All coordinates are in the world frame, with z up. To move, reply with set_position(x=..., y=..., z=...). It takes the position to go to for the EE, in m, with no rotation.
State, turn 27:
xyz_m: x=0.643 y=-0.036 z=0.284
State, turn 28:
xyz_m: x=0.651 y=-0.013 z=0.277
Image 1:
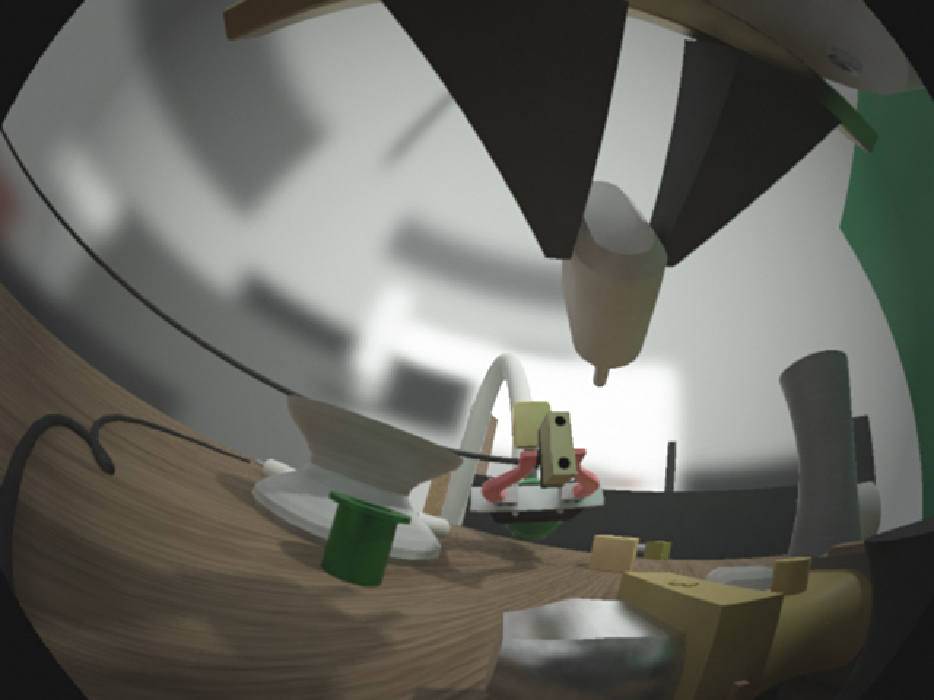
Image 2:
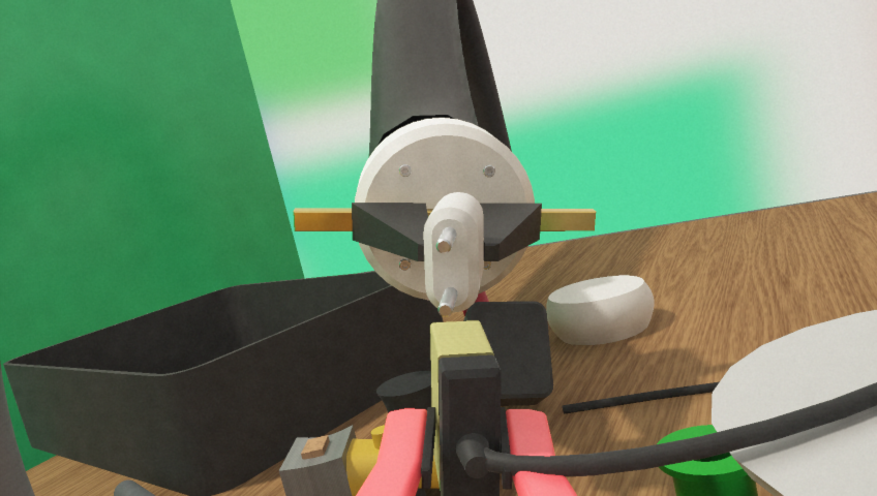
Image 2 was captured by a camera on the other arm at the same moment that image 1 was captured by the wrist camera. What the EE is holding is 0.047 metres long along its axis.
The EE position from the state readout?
x=0.651 y=-0.013 z=0.277
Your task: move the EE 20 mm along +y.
set_position(x=0.651, y=0.007, z=0.277)
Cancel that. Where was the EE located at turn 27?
x=0.643 y=-0.036 z=0.284
